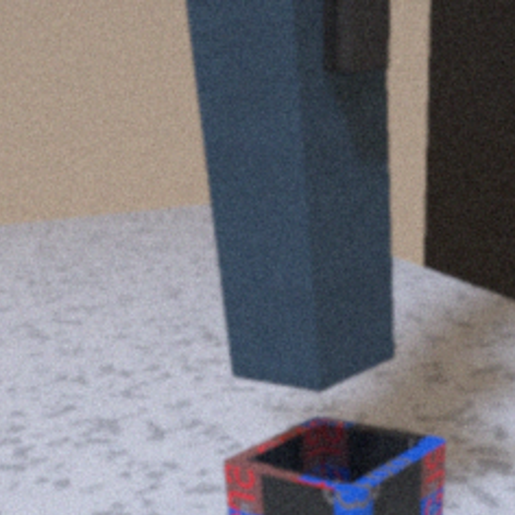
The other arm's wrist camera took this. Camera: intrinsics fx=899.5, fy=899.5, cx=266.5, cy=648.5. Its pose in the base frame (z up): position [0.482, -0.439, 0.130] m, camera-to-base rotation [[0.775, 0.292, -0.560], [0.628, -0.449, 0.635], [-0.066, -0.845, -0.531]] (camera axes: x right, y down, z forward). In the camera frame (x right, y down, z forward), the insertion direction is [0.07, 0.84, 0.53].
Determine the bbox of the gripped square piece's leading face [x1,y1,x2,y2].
[236, 348, 391, 392]

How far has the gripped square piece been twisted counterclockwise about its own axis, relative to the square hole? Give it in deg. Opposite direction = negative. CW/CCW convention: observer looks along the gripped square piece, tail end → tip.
-4

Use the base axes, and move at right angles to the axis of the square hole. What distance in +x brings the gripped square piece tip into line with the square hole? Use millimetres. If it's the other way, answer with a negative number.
5.6

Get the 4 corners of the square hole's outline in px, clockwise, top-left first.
(245, 460), (321, 422), (423, 442), (351, 484)

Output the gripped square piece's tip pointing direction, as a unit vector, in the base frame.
[0.02, 0.04, -1.00]

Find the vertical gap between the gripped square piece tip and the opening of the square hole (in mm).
18.6

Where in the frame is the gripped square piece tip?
(313, 368)

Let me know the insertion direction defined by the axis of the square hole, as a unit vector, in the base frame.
[0.00, 0.00, -1.00]

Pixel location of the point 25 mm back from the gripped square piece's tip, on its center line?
(304, 252)

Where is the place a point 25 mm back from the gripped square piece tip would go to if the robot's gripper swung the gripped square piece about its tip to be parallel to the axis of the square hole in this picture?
(309, 251)

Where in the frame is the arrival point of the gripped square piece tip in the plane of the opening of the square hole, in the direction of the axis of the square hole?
(316, 446)

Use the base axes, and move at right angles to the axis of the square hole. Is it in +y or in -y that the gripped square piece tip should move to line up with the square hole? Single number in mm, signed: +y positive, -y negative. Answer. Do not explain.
-0.2

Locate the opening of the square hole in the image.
(335, 451)

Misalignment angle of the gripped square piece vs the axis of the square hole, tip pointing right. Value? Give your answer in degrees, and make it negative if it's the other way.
2

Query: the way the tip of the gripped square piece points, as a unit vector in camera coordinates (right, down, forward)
[0.10, 0.83, 0.54]

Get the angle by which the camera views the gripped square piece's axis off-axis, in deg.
74

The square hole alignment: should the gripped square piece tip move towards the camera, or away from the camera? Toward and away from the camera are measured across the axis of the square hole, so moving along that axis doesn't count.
towards

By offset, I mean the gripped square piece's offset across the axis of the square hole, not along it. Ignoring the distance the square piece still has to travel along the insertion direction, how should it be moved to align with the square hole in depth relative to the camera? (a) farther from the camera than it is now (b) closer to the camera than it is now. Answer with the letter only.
b

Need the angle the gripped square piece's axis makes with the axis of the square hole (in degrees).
2
